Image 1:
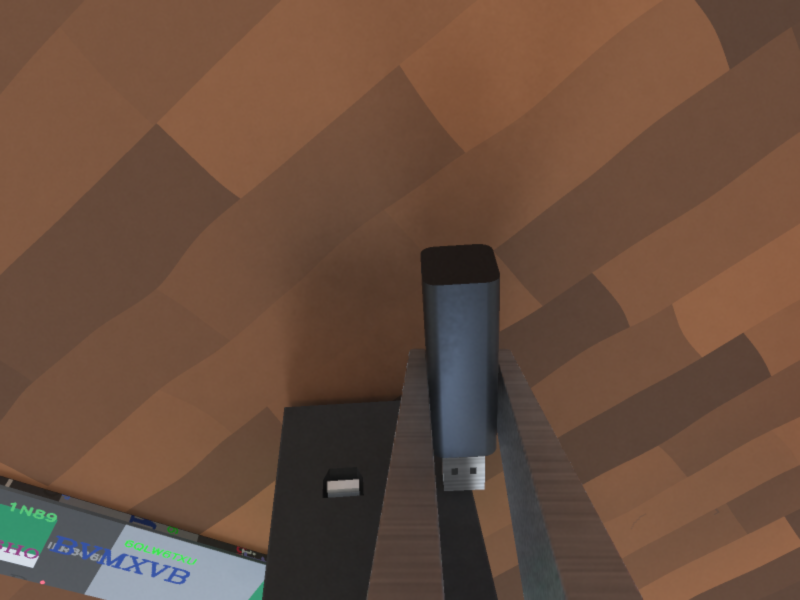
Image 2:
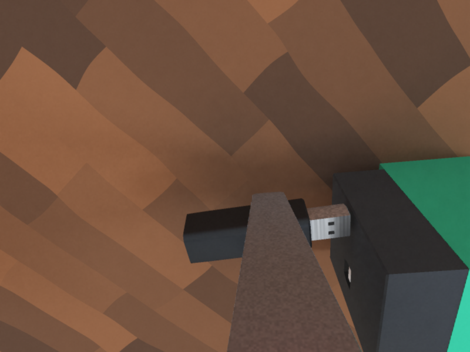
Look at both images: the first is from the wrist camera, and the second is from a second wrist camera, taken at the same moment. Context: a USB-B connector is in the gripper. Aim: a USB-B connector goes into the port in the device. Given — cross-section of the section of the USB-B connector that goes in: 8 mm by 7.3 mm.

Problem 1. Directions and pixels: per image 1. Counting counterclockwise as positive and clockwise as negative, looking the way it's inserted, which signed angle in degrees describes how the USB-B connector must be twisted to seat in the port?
4.9°

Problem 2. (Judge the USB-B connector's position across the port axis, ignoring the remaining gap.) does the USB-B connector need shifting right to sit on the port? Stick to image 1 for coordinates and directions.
no

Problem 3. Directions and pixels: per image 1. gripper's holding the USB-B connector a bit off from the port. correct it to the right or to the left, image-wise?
to the left

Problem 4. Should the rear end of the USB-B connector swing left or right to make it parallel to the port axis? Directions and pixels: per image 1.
right

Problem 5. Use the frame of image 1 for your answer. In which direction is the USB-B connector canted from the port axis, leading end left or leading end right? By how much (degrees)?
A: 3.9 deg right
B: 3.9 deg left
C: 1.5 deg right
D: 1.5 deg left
A

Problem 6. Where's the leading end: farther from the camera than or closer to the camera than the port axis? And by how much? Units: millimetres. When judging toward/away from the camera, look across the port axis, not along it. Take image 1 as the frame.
0 mm

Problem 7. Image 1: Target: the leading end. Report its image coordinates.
x=462, y=476

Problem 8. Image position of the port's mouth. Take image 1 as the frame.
x=343, y=481

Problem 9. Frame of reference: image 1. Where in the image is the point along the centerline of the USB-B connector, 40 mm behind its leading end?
x=459, y=311

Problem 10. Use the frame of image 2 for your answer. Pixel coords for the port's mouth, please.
x=347, y=272

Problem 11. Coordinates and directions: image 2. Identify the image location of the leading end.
x=347, y=217

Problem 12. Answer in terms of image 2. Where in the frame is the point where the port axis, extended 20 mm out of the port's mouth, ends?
x=288, y=276

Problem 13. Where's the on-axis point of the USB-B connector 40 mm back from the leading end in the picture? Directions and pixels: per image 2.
x=217, y=234

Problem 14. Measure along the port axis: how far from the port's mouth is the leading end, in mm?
2 mm

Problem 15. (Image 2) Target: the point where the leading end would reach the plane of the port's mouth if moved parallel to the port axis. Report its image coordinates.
x=353, y=217

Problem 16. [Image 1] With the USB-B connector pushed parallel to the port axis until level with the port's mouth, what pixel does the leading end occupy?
x=462, y=482
